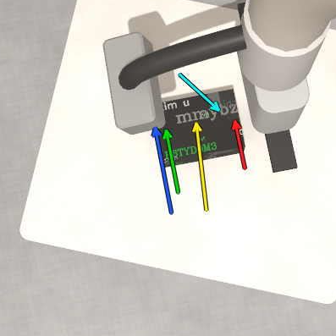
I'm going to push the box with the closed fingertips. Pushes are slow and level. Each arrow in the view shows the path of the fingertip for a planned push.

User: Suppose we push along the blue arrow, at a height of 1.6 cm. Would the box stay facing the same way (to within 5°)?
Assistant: No.
